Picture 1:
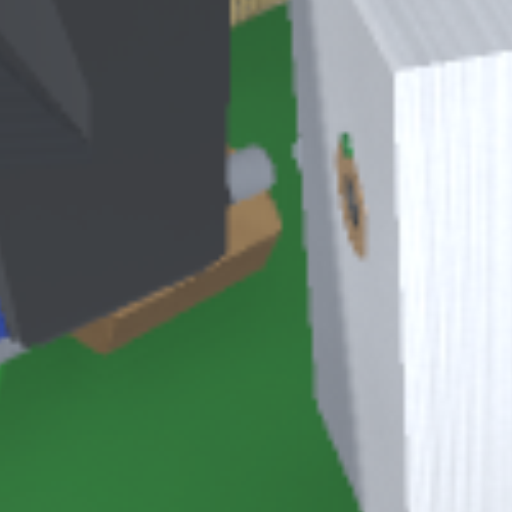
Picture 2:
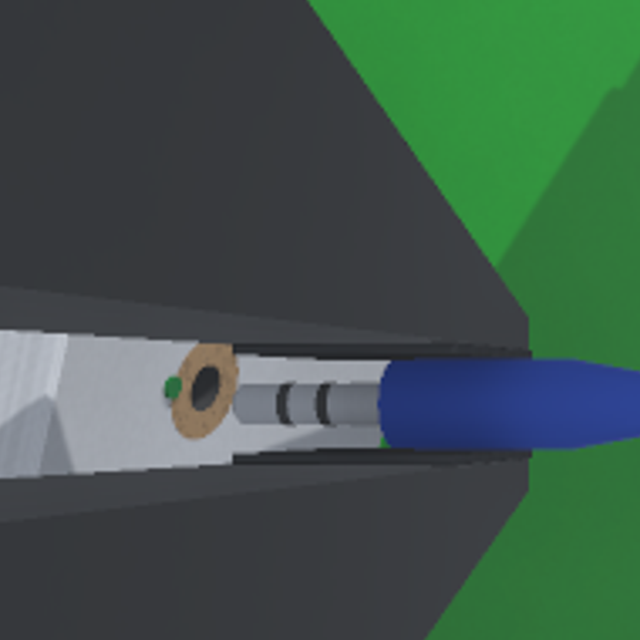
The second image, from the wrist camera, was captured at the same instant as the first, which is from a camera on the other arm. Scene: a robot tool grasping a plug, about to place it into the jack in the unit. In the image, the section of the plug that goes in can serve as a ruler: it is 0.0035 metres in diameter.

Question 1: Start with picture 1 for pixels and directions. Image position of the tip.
(267, 163)

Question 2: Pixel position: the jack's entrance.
(351, 200)

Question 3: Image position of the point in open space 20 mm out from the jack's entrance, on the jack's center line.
(108, 245)

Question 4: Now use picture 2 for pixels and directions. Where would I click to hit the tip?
(238, 404)

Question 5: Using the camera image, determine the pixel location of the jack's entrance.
(205, 388)

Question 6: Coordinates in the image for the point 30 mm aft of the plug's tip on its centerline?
(582, 404)

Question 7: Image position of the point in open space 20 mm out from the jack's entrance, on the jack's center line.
(402, 445)

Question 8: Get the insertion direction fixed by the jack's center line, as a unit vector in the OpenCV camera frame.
[-0.93, -0.24, 0.29]

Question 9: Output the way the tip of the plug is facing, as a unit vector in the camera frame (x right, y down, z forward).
[-0.98, 0.00, 0.19]

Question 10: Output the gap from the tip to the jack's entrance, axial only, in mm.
6.7 mm

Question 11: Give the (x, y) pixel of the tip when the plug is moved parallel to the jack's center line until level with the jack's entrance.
(172, 384)

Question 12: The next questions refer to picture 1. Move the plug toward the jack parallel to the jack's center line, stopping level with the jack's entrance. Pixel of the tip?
(349, 148)

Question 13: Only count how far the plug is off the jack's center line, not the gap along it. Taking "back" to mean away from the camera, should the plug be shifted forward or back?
back

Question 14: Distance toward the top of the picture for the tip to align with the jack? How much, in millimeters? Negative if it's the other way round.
-3.9

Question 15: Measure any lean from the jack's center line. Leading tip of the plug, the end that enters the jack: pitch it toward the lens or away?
Toward the lens

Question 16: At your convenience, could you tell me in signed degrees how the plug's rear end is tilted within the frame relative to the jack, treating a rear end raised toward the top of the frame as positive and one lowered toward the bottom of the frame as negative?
-13°

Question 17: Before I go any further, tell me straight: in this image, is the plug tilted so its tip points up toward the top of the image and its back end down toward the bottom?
Yes
